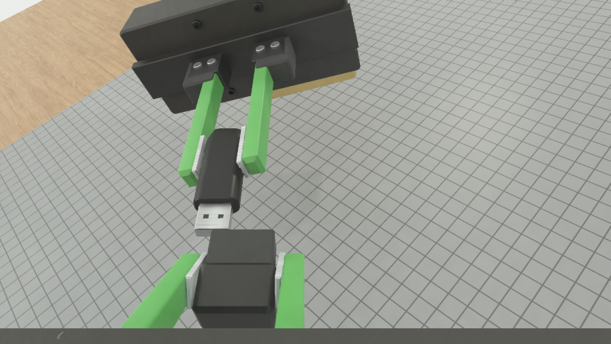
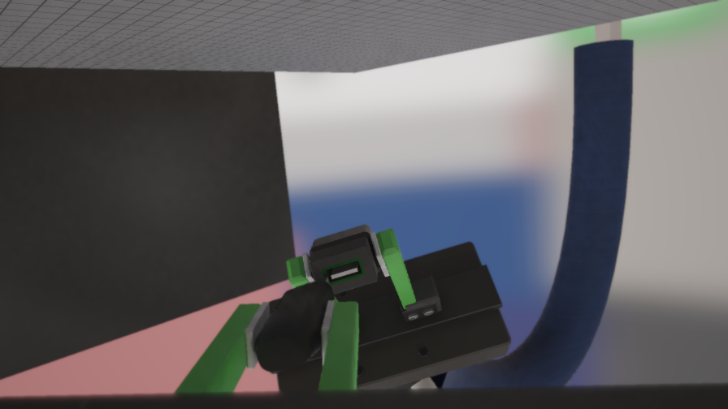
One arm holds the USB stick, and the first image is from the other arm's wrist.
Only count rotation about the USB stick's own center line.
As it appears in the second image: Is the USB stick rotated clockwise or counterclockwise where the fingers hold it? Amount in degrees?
Counterclockwise, 17°
